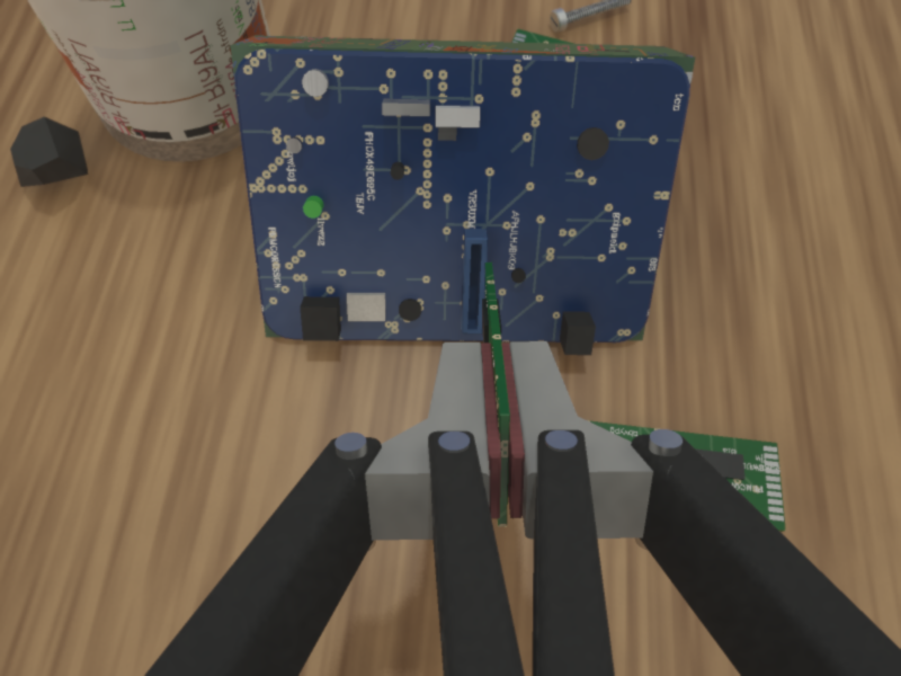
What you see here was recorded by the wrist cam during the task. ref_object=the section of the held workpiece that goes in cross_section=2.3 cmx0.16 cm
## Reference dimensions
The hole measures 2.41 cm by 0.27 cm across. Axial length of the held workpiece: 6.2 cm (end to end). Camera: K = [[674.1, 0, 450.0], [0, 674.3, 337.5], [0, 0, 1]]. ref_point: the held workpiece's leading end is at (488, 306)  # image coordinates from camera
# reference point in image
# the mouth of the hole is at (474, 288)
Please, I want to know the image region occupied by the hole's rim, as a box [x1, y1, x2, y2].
[467, 244, 482, 329]
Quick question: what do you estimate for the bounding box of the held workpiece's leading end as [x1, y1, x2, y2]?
[484, 261, 491, 347]
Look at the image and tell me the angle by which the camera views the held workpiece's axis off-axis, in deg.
26
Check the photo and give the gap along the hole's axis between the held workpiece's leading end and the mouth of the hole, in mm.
12
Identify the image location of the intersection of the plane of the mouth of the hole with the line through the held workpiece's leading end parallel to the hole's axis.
(484, 286)
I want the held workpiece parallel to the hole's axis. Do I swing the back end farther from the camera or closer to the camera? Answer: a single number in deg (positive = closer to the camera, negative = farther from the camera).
-1
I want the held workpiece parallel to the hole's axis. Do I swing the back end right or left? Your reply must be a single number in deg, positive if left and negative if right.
-2
